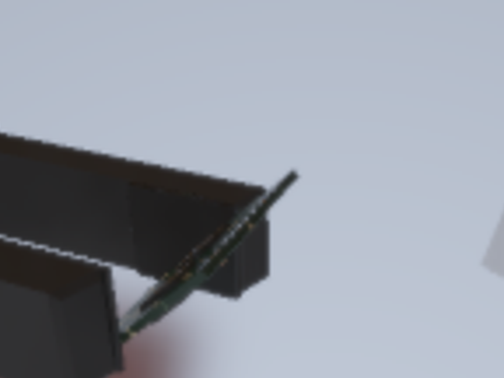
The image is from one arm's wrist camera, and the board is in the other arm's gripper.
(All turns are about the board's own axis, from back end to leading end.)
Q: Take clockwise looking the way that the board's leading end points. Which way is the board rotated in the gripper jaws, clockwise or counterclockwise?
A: Clockwise
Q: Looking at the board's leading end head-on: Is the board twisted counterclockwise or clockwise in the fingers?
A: Counterclockwise
